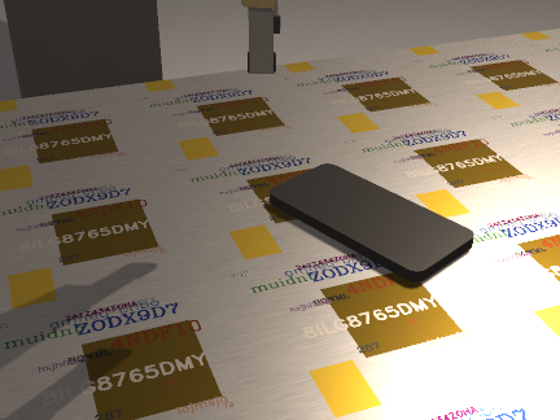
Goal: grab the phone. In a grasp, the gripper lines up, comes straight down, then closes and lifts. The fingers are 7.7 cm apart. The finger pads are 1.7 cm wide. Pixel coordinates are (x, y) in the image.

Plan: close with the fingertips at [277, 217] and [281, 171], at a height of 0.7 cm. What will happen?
It slips out as the fingers close.
